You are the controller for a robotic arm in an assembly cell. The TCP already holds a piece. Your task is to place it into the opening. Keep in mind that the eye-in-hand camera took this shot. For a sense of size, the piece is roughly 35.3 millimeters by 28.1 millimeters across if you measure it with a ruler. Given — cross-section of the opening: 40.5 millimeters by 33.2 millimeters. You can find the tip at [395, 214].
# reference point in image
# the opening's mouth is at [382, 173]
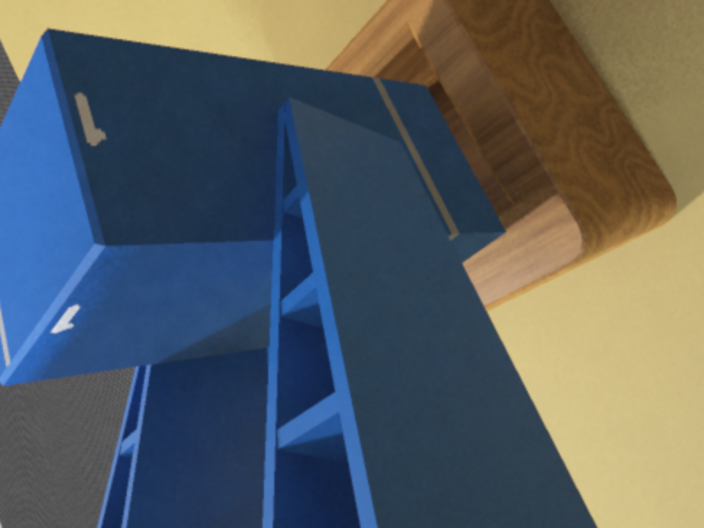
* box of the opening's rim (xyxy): [293, 37, 499, 289]
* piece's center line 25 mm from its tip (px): [281, 215]
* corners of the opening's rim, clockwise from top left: [406, 37], [499, 200], [361, 289], [293, 152]
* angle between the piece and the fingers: 69°
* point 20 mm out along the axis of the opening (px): [303, 191]
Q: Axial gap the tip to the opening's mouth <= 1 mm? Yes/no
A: no
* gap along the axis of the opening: 10 mm
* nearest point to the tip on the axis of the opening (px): [343, 182]
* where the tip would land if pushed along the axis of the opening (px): [433, 203]
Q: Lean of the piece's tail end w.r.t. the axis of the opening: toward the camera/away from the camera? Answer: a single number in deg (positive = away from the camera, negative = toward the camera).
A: -2
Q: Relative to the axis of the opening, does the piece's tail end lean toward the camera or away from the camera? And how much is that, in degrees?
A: 2° toward
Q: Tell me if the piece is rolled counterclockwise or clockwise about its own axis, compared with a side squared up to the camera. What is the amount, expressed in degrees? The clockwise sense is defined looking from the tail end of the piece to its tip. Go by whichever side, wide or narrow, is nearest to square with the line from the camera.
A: 32° counterclockwise
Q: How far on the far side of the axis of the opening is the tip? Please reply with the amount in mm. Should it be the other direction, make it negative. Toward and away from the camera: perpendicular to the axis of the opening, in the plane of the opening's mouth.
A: -10
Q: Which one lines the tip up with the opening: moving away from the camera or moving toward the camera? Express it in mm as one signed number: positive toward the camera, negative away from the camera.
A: -10
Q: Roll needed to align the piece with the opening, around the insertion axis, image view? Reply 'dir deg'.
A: cw 5
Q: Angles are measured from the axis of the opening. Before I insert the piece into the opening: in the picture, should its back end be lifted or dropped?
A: Dropped
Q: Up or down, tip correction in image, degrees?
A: Up 11°
